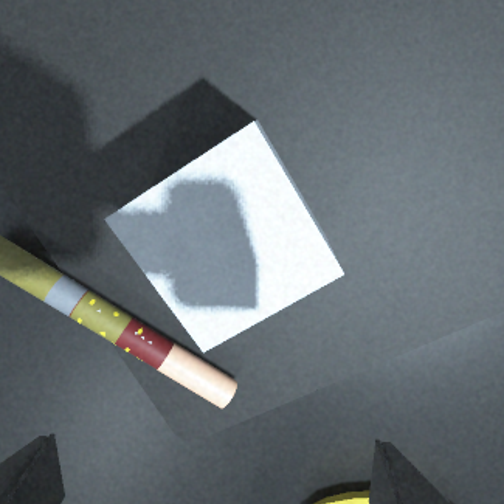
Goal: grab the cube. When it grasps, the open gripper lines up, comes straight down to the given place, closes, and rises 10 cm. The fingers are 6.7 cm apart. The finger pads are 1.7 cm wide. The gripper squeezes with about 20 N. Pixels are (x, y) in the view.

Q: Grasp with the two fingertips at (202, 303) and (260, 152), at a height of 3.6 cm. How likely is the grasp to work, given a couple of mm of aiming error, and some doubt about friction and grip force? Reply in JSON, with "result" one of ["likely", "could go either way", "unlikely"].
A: {"result": "unlikely"}
